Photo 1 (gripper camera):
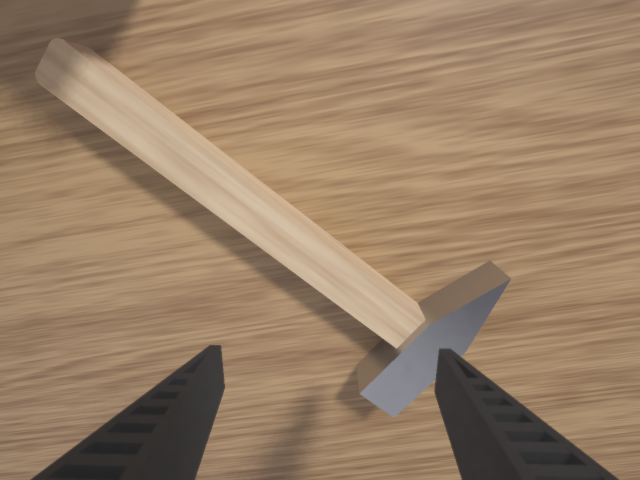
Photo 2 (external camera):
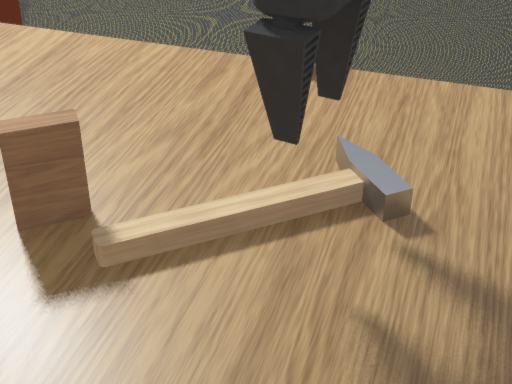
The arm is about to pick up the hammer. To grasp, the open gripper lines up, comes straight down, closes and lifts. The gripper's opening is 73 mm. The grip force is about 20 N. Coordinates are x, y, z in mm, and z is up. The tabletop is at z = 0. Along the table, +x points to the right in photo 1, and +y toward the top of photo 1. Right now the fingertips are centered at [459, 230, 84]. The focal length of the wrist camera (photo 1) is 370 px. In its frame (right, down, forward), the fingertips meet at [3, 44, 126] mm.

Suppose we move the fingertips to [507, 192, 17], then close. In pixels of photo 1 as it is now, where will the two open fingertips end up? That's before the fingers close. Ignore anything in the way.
[350, 350] and [486, 352]

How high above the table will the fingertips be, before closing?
17 mm

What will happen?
It's held firmly, and lifts cleanly.

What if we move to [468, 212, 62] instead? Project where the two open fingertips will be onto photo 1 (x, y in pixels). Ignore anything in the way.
[262, 370] and [439, 374]

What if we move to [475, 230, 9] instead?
[291, 279] and [428, 281]

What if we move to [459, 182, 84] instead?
[233, 473] and [424, 478]

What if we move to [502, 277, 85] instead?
[353, 239] and [602, 241]

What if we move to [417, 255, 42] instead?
[151, 255] and [318, 257]

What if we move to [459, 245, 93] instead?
[210, 343] and [449, 347]
